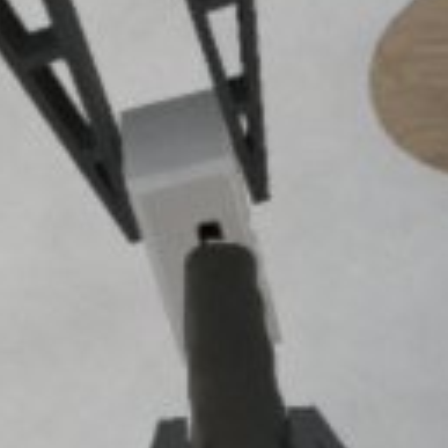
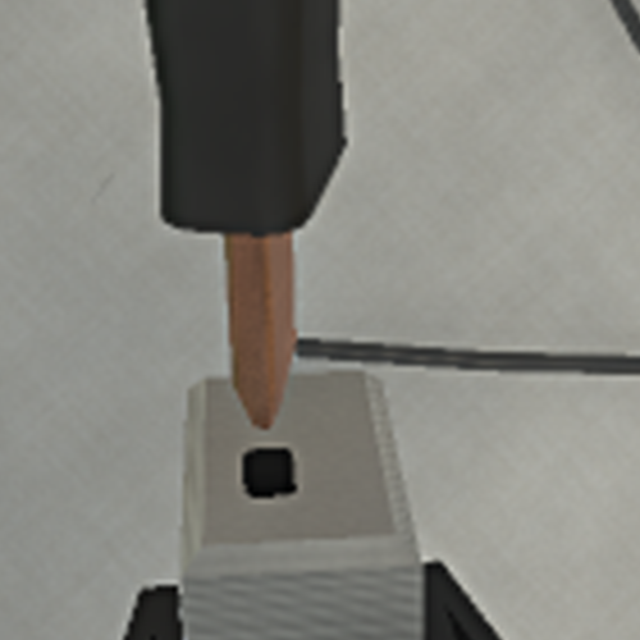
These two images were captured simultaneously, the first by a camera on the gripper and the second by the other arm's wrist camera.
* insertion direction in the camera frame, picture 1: [-0.14, -0.54, 0.83]
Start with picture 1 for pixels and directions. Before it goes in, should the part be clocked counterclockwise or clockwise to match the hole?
counterclockwise
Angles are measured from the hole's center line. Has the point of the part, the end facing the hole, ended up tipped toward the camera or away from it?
Away from it
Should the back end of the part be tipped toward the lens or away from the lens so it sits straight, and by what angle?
Away from the lens, 8°
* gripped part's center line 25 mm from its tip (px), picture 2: (253, 93)
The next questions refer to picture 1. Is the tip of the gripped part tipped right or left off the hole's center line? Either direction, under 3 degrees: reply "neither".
neither
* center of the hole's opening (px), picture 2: (268, 472)
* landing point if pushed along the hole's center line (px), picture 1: (210, 237)
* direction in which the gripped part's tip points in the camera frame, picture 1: [-0.11, -0.42, 0.90]
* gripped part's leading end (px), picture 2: (266, 415)
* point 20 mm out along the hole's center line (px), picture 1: (225, 313)
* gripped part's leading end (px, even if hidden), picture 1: (213, 254)
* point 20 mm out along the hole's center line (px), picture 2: (256, 218)
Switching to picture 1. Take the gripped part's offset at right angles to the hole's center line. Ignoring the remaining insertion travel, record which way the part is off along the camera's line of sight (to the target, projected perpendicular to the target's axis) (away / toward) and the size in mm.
Toward, 1.6 mm
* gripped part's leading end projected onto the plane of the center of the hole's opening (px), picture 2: (270, 480)
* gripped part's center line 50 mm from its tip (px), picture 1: (233, 411)
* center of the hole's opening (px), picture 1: (213, 245)
